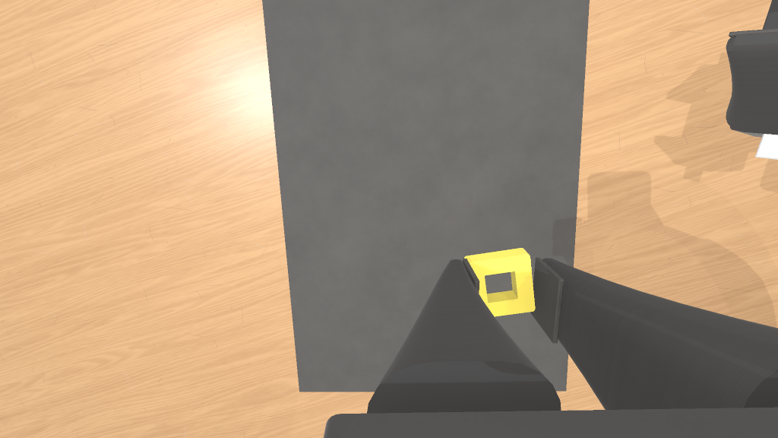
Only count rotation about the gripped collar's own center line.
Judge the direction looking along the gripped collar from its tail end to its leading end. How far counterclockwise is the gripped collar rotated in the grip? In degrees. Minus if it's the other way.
9
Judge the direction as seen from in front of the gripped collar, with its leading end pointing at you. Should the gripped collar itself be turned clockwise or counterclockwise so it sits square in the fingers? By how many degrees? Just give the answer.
9° counterclockwise
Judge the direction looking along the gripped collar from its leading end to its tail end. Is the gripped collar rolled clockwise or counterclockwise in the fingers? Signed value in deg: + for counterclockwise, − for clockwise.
-9
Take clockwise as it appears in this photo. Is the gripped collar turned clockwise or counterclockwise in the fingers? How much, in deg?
9° counterclockwise
